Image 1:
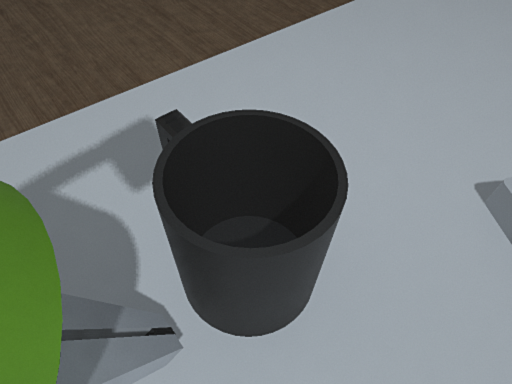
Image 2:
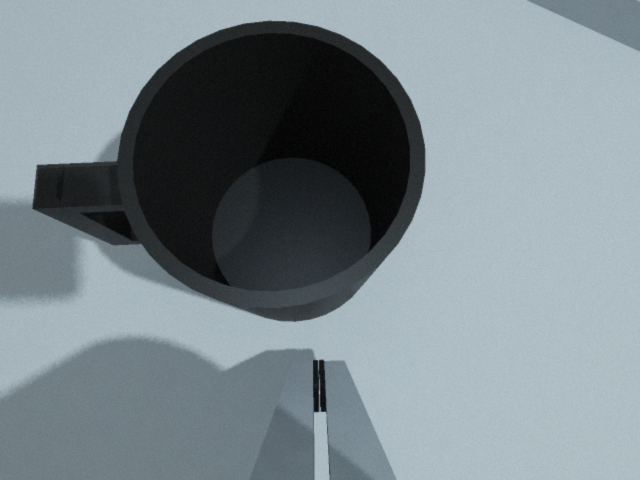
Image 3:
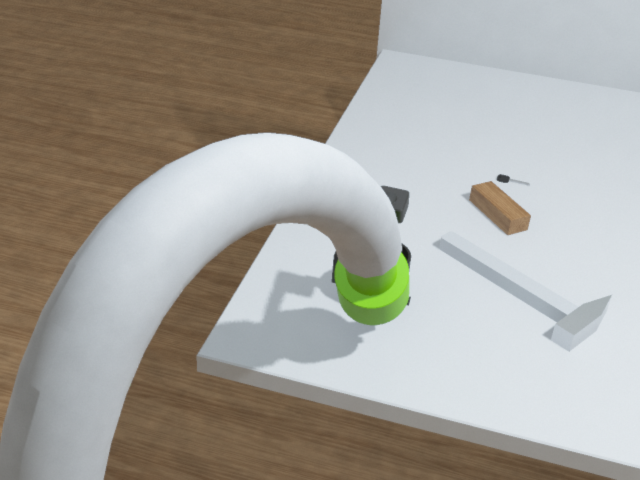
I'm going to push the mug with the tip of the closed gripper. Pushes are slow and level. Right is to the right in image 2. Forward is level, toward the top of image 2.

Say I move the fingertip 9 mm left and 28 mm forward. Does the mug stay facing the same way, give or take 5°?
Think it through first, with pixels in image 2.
The push goes from [318, 372] to [293, 290].
In image 2, it goes mostly up.
The center of mass is at [267, 210]. Projected to the push's height, it's at [272, 225].
The push's line passes through the center of mass.
Pushing up, through the center of mass, slides it with almost no turn.
Answer: Yes
